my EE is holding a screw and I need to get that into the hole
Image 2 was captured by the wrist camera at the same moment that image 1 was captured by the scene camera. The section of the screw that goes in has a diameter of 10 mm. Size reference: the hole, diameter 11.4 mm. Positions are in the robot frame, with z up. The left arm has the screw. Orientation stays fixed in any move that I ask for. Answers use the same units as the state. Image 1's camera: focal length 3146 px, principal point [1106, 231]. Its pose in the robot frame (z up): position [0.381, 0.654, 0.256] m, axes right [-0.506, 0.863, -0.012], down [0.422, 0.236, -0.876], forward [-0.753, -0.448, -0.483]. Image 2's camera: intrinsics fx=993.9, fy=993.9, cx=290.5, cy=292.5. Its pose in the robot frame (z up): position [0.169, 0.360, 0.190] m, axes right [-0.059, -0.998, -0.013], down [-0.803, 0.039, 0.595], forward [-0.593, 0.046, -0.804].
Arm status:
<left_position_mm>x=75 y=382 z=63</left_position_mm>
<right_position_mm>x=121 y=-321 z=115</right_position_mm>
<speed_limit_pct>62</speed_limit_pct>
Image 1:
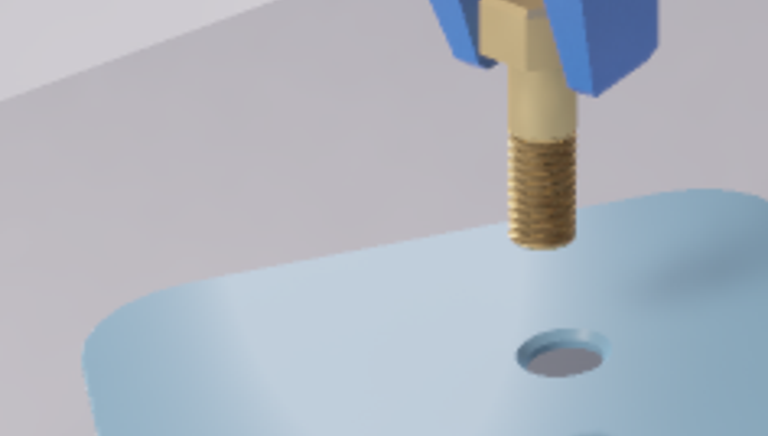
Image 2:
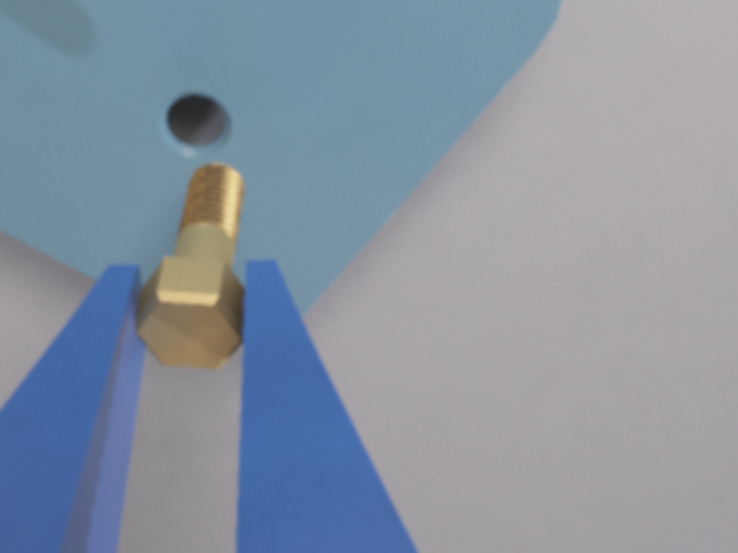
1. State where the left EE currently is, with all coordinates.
x=75 y=382 z=63
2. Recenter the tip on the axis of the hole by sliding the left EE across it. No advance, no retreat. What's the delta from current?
x=4 y=5 z=0
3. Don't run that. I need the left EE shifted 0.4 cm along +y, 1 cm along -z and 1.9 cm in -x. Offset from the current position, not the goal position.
x=-19 y=4 z=-10
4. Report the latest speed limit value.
62%
